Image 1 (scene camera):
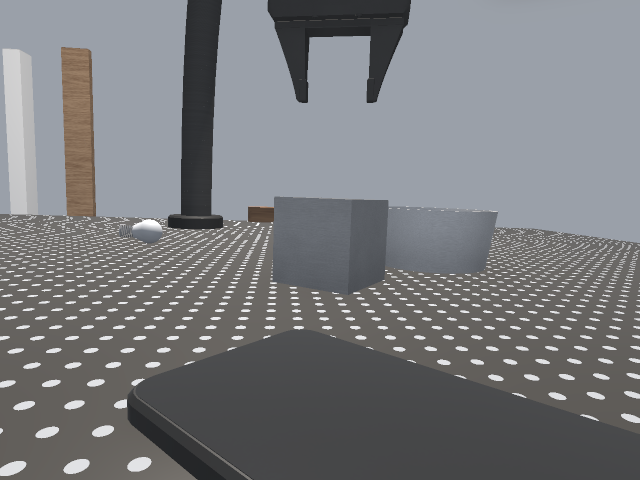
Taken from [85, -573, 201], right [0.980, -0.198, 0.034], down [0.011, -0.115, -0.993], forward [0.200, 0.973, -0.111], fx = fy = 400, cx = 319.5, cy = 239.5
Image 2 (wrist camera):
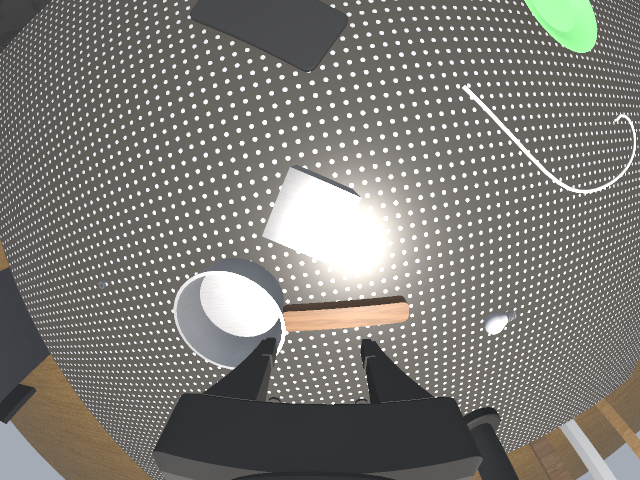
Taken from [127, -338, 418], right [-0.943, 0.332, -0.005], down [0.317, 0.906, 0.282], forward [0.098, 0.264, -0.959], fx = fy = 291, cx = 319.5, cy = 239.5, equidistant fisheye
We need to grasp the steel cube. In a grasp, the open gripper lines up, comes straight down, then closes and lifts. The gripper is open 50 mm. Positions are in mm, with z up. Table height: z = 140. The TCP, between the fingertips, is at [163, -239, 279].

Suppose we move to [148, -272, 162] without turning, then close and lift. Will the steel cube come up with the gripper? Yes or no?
No
